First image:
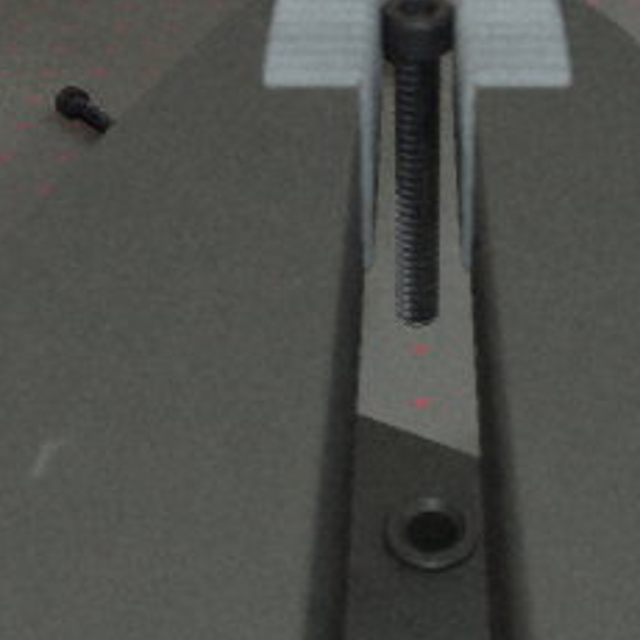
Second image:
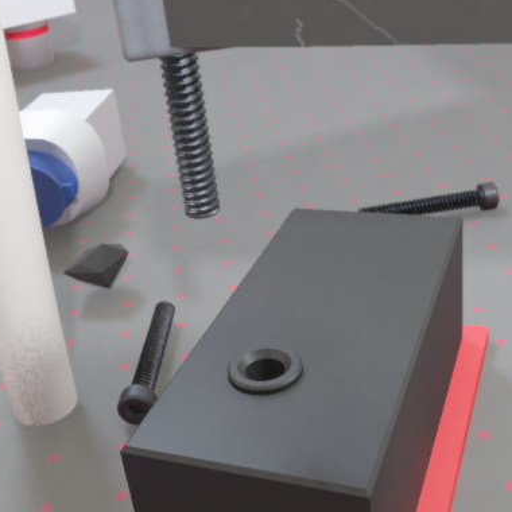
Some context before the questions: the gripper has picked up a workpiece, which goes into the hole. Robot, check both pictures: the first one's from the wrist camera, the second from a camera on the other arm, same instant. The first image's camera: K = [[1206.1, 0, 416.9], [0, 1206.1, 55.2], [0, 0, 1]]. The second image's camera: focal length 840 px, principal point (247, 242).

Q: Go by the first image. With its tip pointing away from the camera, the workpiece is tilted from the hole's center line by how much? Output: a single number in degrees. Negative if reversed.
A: 0.0
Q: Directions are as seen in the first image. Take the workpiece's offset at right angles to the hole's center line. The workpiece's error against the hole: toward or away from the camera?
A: Away
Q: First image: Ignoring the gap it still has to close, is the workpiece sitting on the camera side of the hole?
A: No
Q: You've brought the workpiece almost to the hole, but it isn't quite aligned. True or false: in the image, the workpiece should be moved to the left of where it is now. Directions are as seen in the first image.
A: False
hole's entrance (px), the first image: (431, 524)
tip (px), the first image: (417, 313)
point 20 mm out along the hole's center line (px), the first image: (432, 399)
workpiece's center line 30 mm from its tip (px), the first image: (417, 82)
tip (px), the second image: (202, 211)
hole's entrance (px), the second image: (264, 364)
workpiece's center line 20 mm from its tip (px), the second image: (179, 66)
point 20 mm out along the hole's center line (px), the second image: (248, 248)
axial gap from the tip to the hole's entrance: 27.5 mm
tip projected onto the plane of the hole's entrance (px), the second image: (228, 376)
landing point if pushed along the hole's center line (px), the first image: (417, 488)
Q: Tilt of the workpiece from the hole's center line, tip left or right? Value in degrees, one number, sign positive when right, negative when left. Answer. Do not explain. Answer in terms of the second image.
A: 0.0
